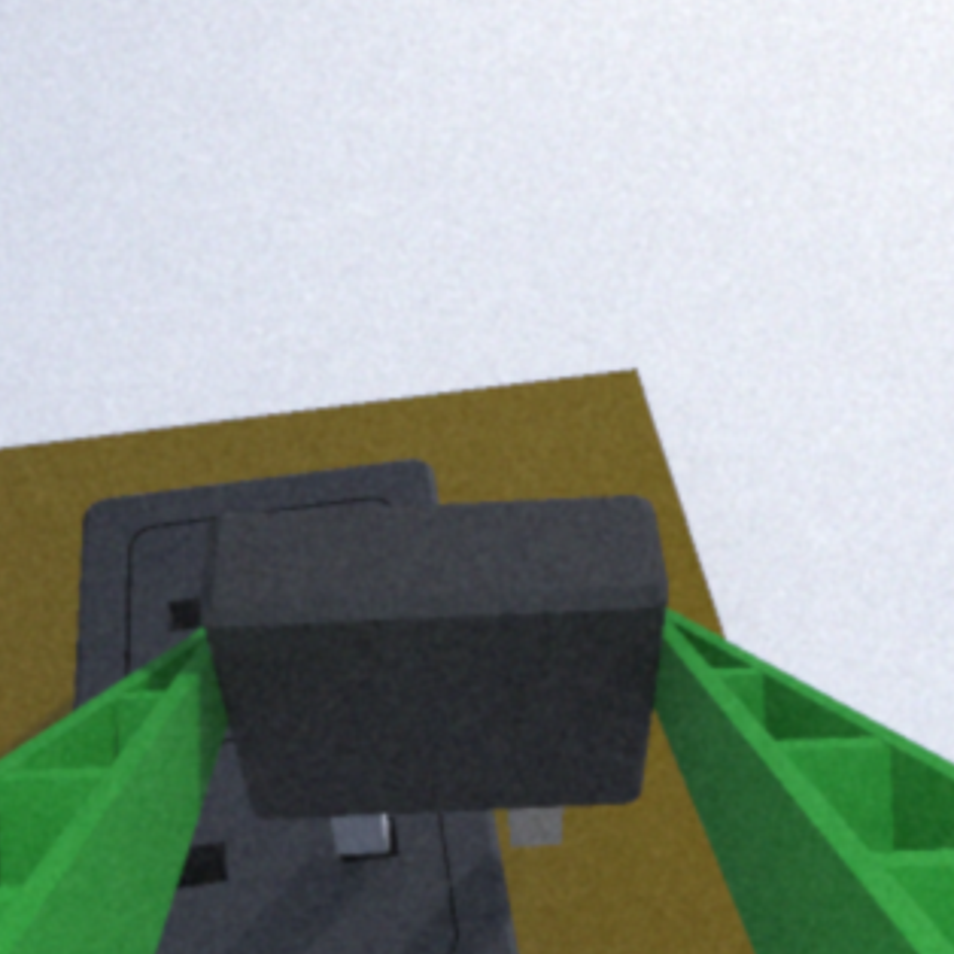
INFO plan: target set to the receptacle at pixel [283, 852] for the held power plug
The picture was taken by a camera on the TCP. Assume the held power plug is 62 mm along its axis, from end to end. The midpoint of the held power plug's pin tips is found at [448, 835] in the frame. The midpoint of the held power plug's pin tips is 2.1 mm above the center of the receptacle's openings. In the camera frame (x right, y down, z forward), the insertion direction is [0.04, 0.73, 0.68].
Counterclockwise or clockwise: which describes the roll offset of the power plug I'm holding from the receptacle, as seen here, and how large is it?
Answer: Clockwise, 6°.

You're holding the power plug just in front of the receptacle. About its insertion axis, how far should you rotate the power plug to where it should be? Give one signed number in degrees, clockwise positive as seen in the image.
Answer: -6°

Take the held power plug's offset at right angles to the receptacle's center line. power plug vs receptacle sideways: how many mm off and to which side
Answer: 21 mm, right

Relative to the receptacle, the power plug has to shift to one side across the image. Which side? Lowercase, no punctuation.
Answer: left
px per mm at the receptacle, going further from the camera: 7.7
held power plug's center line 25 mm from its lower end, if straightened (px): [443, 740]
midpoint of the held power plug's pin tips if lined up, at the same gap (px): [281, 845]
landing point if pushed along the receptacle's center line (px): [448, 842]
